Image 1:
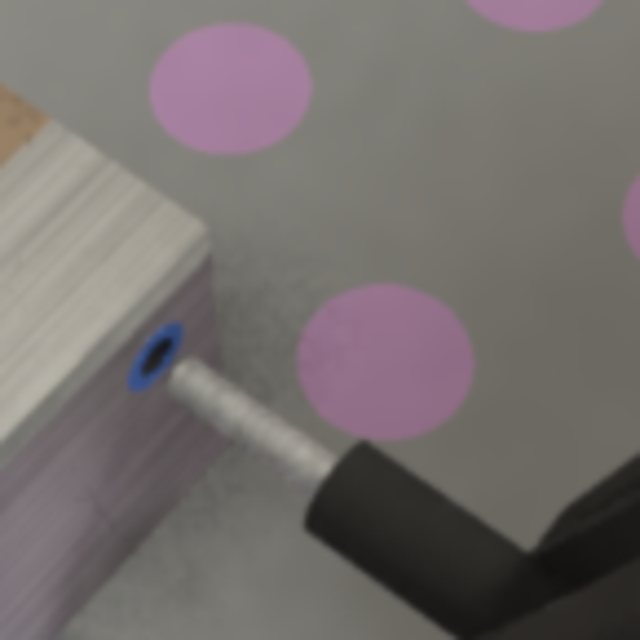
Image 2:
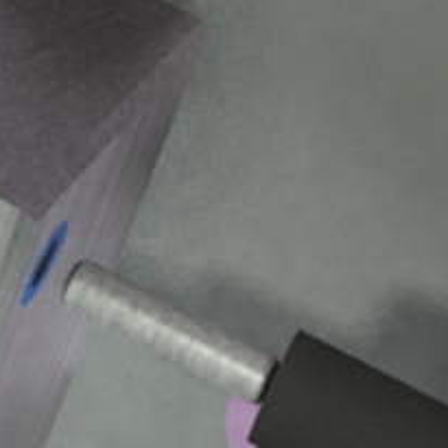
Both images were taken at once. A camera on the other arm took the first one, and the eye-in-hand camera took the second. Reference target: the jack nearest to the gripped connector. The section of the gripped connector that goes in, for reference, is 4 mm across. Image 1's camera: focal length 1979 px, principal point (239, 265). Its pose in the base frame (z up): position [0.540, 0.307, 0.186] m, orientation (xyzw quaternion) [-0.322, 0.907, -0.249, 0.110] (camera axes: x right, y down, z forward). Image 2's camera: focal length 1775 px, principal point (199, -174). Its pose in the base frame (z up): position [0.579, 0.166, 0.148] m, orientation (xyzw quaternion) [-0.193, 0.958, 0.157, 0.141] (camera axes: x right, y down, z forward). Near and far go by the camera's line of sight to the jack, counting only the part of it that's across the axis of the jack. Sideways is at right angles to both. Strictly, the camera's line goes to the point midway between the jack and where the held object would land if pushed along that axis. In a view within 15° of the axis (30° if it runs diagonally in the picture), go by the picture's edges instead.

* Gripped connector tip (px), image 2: (69, 278)
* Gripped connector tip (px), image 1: (175, 372)
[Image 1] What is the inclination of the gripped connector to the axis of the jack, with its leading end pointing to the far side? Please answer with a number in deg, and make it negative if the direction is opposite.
0
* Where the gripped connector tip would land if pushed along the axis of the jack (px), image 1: (155, 357)
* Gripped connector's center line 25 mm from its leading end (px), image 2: (356, 427)
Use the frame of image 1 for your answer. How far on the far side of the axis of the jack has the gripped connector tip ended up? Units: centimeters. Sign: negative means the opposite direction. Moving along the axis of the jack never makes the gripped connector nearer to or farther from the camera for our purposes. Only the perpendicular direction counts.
-0.01
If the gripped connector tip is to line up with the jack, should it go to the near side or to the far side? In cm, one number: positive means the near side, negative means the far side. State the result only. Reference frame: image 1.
-0.01
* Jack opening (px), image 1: (155, 356)
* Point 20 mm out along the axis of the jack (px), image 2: (269, 384)
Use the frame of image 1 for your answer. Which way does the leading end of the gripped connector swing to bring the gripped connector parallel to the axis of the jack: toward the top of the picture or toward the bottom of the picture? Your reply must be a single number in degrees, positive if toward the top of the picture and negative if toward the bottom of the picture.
1
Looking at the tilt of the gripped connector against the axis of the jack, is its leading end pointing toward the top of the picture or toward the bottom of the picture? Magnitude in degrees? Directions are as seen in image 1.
Down, 1°
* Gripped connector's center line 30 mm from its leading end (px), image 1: (451, 566)
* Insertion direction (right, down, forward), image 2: [-0.89, -0.41, 0.21]
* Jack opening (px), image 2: (44, 263)
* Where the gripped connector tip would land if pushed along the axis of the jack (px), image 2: (43, 264)
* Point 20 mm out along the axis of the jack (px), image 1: (332, 485)
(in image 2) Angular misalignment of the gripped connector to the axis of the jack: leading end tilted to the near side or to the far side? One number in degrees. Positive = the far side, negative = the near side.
1
